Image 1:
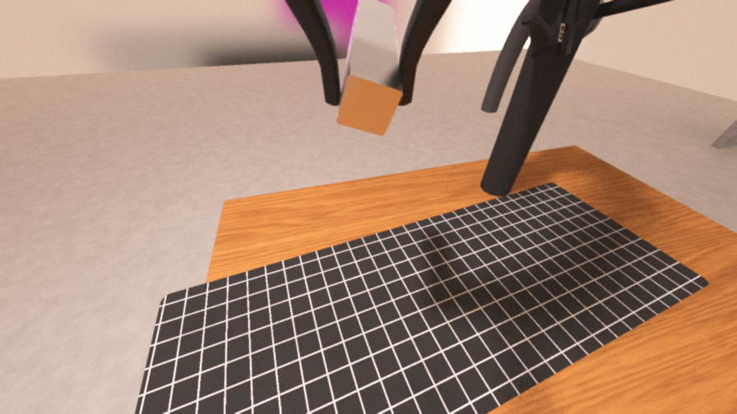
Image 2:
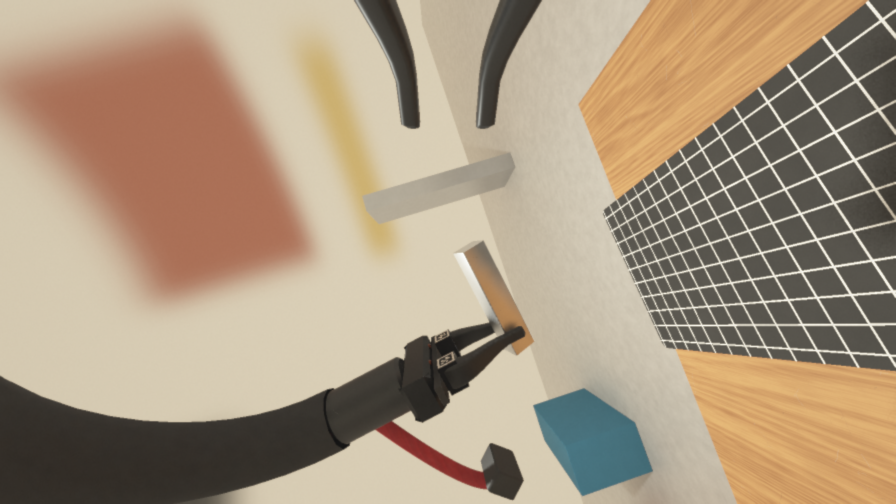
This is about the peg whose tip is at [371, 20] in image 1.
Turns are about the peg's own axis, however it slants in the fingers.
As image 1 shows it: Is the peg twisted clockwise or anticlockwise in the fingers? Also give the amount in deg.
18° clockwise

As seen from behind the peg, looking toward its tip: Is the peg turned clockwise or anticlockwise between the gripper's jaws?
clockwise
